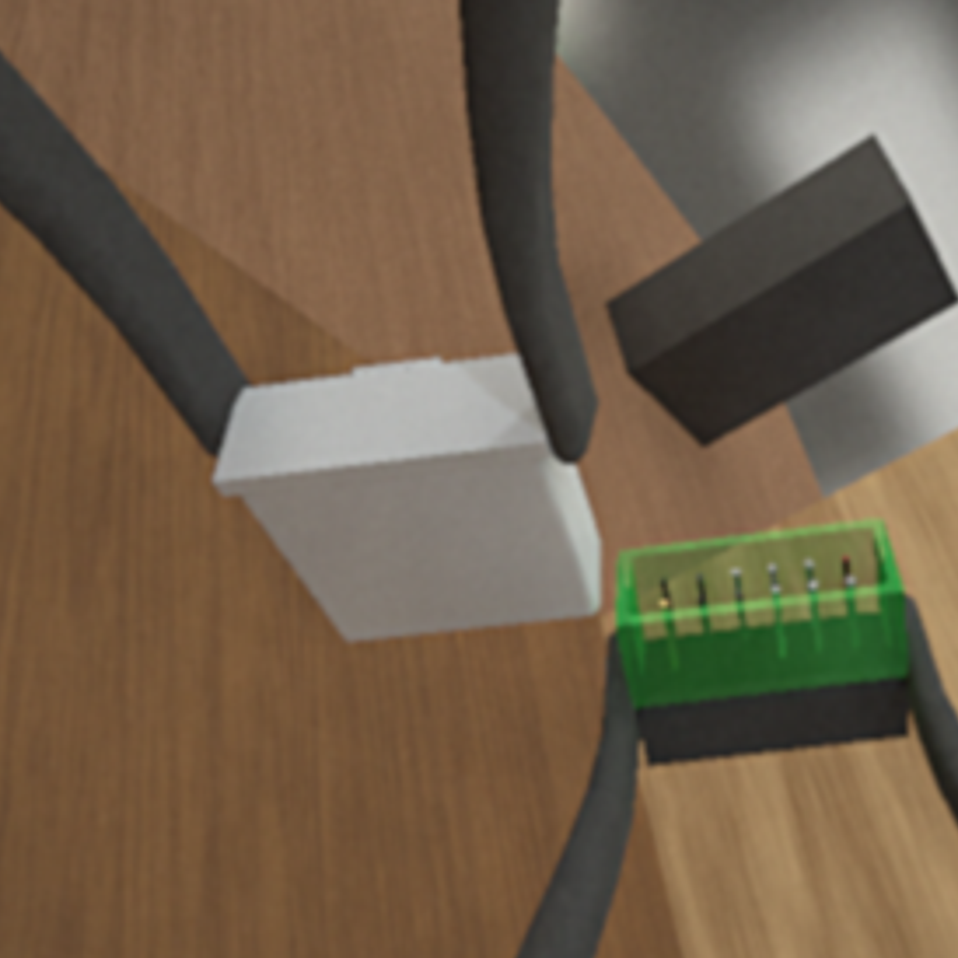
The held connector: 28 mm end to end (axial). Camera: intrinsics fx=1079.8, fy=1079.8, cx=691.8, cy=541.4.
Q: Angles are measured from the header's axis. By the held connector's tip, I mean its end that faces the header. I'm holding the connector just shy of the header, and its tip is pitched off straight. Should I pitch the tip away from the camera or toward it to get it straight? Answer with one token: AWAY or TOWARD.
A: TOWARD
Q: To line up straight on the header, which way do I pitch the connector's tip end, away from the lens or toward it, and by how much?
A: Toward the lens, 18°
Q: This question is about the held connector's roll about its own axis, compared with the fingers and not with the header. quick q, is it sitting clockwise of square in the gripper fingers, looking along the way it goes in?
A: no
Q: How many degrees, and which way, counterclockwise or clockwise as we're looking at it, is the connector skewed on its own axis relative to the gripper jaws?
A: 10 degrees counterclockwise
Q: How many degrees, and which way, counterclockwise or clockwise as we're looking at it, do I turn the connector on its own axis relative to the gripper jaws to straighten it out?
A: 10 degrees clockwise
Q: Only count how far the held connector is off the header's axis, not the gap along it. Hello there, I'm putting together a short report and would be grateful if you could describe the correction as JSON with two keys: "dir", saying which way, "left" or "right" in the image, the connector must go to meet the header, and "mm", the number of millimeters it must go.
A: {"dir": "right", "mm": 30.8}
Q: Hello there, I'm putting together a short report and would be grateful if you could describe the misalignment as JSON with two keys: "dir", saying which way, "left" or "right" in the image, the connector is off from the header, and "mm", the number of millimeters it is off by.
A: {"dir": "left", "mm": 30.8}
